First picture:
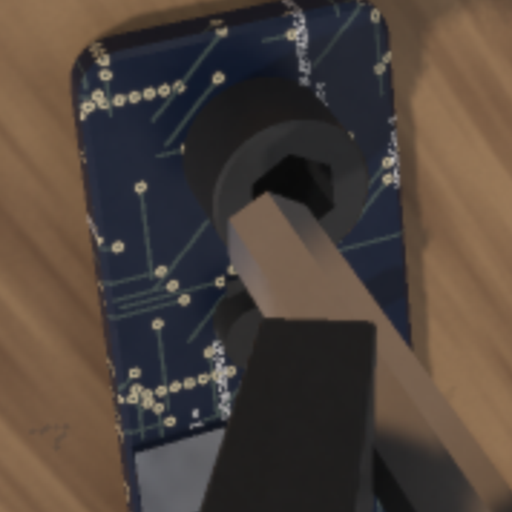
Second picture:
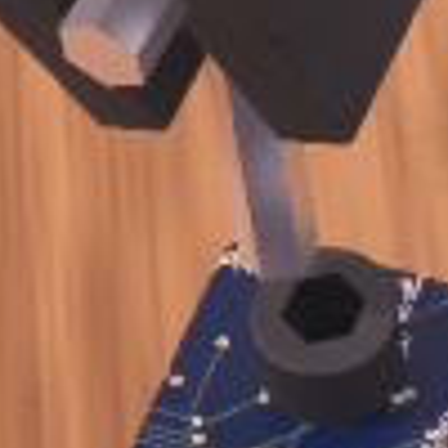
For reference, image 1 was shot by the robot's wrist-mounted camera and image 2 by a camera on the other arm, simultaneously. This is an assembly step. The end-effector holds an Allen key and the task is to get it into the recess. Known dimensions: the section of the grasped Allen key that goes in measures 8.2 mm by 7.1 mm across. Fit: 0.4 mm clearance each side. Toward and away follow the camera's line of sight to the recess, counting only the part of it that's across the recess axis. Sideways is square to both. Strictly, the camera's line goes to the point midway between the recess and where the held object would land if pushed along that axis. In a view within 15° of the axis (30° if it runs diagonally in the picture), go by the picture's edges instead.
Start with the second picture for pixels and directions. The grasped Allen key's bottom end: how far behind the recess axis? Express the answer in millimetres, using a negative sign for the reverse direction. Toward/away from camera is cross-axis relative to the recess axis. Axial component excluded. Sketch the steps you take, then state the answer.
The second picture: tip at (279, 251), recess at (323, 307)
The first picture: tip at (266, 230), recess at (293, 196)
Let g be the gap along the axis, d the offset away from the second picture's camera, and s the offset to the right in the second picture
s ≈ -3.5 mm
In the second picture it looks 6.4 mm out along the axis: 0.53 g + 0.85 d + 0.01 s = 6.4
In the first picture it looks 1.0 mm out along the axis: 0.53 g - 0.84 d - 0.04 s = 1.0
Solving: g = 6.9 mm, d = 3.3 mm
So: 3.3
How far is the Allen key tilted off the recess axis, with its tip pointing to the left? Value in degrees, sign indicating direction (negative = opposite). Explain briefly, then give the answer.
Tip at (279, 251)
20 mm back along its center line: (260, 139)
If it were straight, that would be at (260, 139)
The difference has a component of 0.0 px to the right
At about 10.41 px/mm, that's 0.0 / 10.41 = 0.0 mm
Its rear end leans asin(0.0 / 20) = 0° that way
So: 0
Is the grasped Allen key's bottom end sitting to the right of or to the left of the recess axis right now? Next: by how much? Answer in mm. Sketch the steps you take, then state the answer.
Tip at (279, 251), recess at (323, 307)
Gap along the axis ≈ 6.9 mm
Pushed straight in, it lands at (285, 286)
Its miss has a component of 34.4 px to the left
Scale that way ≈ 9.71 px/mm
Offset = 34.4 / 9.71 = 3.5 mm
So: Left, 3.5 mm
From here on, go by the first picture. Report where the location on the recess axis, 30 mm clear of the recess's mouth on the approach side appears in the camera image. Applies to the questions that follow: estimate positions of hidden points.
(408, 356)
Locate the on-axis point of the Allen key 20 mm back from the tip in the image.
(339, 340)
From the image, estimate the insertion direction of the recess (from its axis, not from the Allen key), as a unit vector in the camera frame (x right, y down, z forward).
[-0.42, -0.30, 0.85]
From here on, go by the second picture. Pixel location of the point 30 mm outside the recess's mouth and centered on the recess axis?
(298, 142)
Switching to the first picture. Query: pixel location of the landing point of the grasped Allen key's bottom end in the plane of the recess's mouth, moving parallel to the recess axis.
(243, 197)
